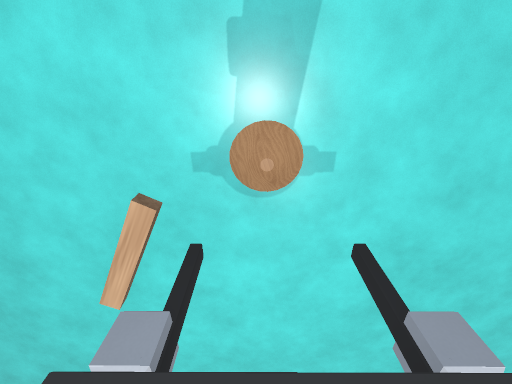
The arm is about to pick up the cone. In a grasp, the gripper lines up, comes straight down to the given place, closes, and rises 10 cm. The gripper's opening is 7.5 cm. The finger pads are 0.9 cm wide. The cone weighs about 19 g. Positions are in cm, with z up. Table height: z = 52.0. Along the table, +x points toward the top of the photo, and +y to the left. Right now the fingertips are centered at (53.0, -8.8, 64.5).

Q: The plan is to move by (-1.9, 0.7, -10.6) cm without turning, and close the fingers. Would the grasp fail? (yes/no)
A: yes

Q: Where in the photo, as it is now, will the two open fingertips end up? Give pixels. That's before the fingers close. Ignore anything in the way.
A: (221, 191) and (300, 191)

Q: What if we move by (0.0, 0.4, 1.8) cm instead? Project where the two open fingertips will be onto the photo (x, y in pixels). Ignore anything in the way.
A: (185, 276) and (357, 276)

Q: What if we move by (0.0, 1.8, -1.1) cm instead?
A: (175, 235) and (311, 235)
